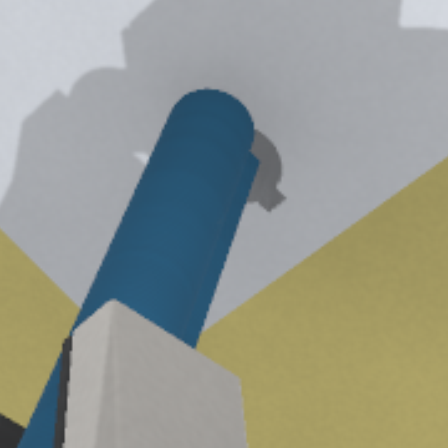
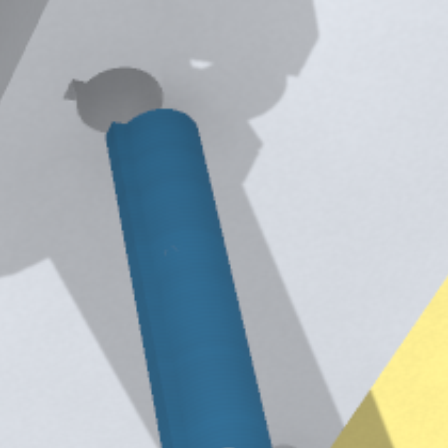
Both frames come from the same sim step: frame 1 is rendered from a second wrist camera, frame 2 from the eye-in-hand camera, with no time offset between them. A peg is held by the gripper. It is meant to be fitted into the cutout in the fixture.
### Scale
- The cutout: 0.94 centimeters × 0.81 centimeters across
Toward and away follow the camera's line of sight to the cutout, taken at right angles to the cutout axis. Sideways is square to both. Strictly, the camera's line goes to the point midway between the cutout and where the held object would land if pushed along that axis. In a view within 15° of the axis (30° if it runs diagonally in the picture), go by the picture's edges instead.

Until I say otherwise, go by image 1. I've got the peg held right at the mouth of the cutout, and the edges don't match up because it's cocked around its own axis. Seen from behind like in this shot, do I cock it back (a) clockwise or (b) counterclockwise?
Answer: a
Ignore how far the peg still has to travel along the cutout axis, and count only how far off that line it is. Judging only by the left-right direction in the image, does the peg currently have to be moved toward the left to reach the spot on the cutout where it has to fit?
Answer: No
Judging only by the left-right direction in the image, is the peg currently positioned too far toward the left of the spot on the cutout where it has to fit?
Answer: Yes
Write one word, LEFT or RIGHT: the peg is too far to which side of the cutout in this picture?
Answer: LEFT
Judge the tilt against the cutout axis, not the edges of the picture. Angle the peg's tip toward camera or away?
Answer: toward
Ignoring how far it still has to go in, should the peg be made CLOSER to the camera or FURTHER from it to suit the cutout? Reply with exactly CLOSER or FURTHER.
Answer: FURTHER
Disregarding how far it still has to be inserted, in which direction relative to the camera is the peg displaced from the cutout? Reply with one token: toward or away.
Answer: toward
